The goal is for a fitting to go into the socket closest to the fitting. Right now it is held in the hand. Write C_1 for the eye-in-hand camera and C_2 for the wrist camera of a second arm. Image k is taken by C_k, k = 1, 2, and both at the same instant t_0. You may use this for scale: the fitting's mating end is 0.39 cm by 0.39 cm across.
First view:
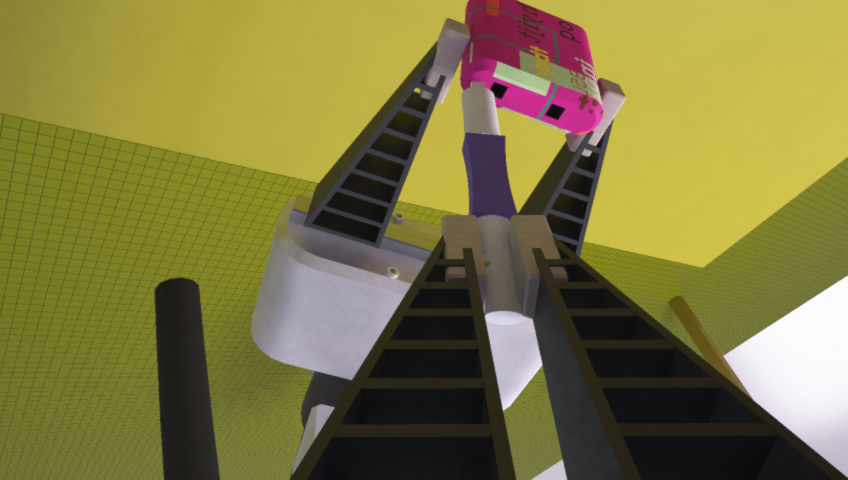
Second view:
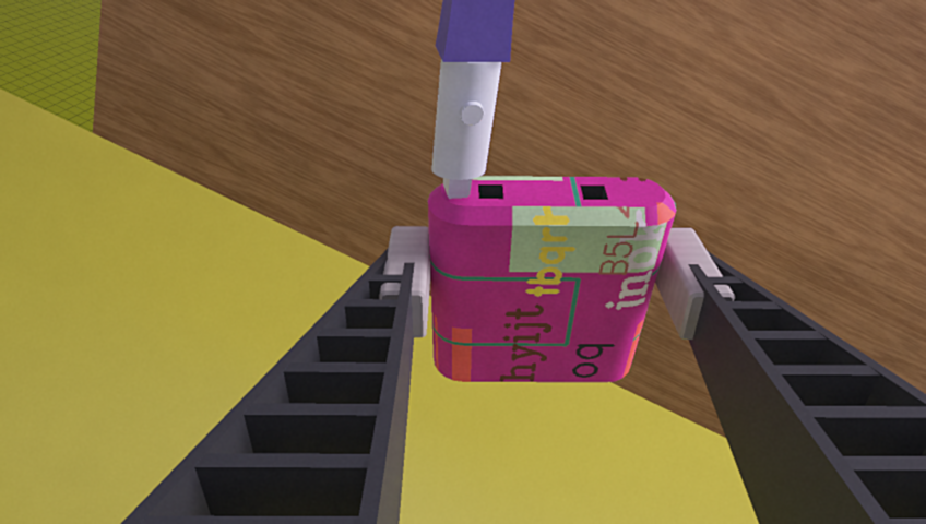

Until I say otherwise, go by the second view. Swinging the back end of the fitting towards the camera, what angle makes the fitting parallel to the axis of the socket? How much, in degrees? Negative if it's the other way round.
0.8

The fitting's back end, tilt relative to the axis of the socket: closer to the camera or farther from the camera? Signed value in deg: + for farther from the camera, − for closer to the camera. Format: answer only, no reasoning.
0.8

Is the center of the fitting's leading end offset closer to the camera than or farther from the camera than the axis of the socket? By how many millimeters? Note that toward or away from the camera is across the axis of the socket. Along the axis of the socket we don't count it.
1 mm closer

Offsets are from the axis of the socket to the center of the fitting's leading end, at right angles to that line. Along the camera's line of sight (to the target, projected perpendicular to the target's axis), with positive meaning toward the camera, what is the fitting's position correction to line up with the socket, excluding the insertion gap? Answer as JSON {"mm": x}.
{"mm": -1}

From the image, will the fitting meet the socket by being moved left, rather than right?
No

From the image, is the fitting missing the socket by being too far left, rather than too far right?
Yes

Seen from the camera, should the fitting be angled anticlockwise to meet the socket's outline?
No

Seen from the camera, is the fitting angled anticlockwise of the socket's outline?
Yes

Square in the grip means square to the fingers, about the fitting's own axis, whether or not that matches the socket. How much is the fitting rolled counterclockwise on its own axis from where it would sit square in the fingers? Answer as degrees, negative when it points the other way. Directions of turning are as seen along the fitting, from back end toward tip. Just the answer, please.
-5.9

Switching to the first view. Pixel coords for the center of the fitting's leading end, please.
(476, 86)

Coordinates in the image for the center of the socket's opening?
(497, 90)

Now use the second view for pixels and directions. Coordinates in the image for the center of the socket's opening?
(491, 191)

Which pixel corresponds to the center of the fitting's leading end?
(455, 192)

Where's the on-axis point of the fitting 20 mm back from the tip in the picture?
(468, 85)

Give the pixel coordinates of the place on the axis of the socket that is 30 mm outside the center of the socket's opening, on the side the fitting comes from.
(499, 20)

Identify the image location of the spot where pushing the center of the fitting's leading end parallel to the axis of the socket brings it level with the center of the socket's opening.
(455, 194)

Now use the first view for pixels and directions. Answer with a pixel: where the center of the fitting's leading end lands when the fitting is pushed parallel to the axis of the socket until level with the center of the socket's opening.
(476, 85)

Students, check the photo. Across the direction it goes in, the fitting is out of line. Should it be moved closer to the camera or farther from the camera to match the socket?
Farther

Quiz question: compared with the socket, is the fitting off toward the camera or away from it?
Toward it

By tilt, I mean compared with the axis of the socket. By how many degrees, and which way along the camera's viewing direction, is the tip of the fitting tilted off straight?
1.6° toward the camera
